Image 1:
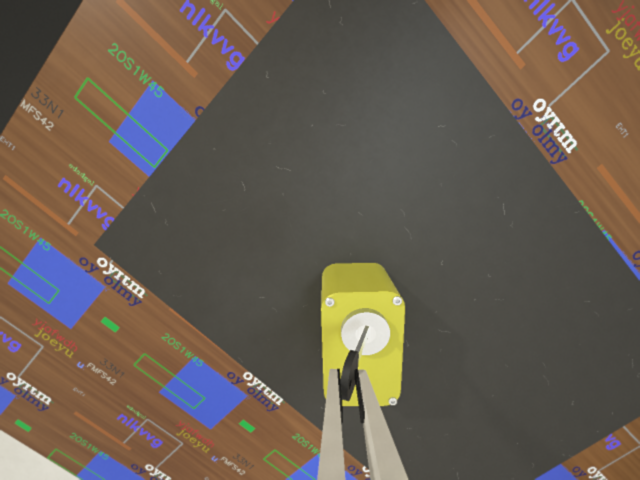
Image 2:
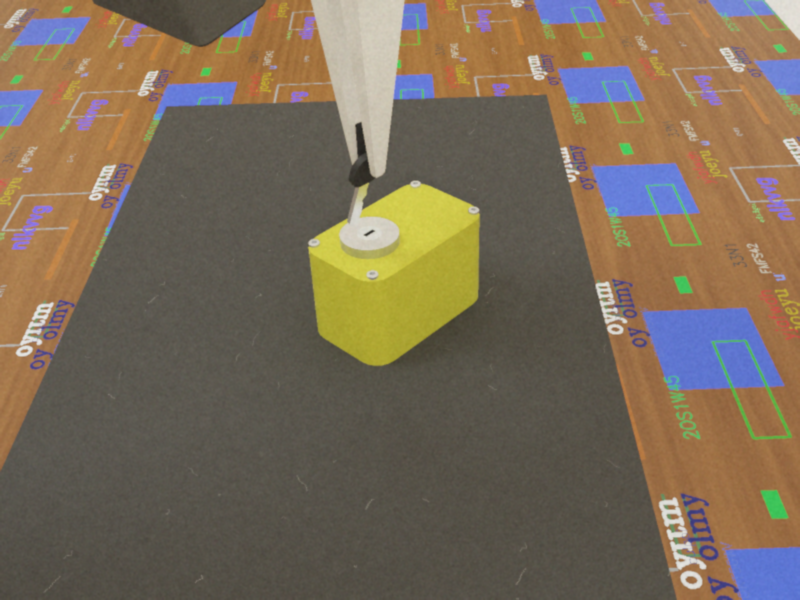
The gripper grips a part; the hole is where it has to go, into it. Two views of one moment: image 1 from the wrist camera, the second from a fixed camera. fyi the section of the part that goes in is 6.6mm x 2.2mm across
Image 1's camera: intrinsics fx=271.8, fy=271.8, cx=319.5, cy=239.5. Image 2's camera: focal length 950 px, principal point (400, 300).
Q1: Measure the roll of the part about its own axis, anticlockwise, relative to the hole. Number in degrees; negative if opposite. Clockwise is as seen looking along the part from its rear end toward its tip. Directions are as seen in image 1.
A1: -2
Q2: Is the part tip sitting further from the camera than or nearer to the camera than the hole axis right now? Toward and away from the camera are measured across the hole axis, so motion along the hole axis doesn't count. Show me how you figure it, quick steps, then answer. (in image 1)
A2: Image 1: tip at (368, 328), hole at (365, 334)
Image 2: tip at (352, 224), hole at (369, 233)
Let g be the gap along the axis, d the offset away from image 1's camera, and s the offset to the right in image 1
s ≈ 2.3 mm
In image 1 it looks -3.0 mm out along the axis: 0.56 g + 0.83 d - 0.01 s = -3.0
In image 2 it looks 4.7 mm out along the axis: 0.83 g + 0.46 d + 0.31 s = 4.7
Solving: g = 10.8 mm, d = -10.9 mm
So: Nearer
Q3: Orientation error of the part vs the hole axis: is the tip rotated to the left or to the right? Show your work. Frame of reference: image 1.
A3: Tip at (368, 328)
30 mm back along its center line: (354, 361)
If it were straight, that would be at (378, 364)
The difference has a component of 21.8 px to the left
At about 2.15 px/mm, that's 21.8 / 2.15 = 10.1 mm
Its rear end leans asin(10.1 / 30) = 20° that way, so its tip points to the right
So: Right
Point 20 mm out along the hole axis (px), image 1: (371, 355)
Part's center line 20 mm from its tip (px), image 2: (359, 196)
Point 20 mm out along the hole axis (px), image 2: (367, 198)
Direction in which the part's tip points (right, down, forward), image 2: [-0.21, 0.60, 0.77]
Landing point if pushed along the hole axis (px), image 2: (353, 242)
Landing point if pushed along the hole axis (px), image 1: (365, 318)
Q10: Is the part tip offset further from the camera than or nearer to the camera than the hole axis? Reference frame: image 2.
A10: Nearer
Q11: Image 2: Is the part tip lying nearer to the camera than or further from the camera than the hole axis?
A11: Nearer
